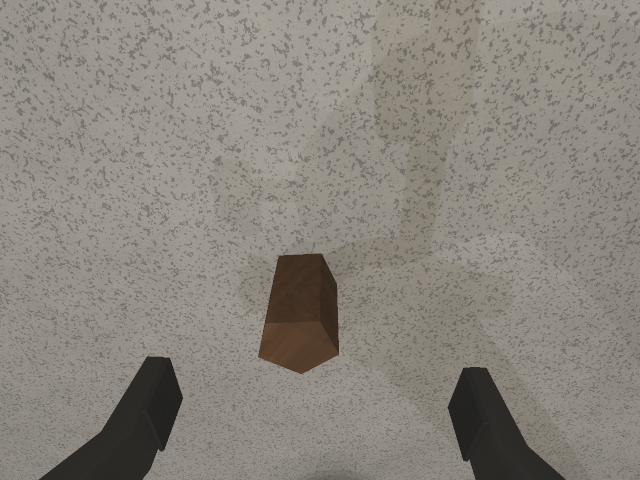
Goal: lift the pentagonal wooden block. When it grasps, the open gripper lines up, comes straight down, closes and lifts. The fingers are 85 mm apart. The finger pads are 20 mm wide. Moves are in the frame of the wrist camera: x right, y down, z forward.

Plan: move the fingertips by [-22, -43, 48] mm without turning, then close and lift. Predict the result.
The fingers miss it, and close on air.

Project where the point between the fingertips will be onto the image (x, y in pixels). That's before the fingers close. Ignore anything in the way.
[266, 242]

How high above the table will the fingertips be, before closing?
10 mm
